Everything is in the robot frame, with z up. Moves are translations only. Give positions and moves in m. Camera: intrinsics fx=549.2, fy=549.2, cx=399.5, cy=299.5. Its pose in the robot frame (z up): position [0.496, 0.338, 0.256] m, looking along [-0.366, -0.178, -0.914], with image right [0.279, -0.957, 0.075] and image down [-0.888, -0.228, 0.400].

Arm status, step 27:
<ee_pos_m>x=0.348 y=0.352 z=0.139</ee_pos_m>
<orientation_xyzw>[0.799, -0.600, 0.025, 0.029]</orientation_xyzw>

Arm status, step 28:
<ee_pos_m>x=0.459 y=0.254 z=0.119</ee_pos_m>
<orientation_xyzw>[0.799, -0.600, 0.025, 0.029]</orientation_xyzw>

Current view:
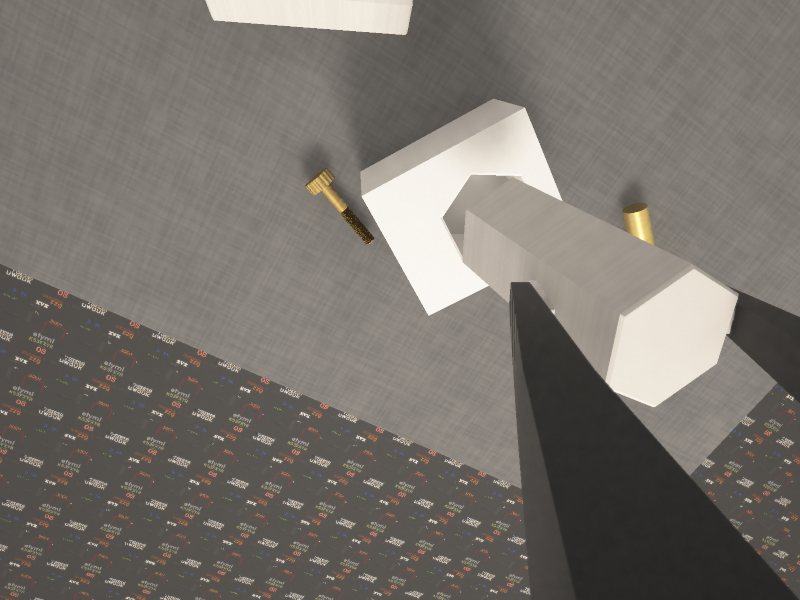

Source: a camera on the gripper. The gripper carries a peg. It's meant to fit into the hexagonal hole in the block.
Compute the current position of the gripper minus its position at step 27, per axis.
x=0.111 y=-0.098 z=-0.020
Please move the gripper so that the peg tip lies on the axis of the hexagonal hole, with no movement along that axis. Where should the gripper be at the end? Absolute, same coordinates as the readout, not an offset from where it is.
x=0.455 y=0.249 z=0.119
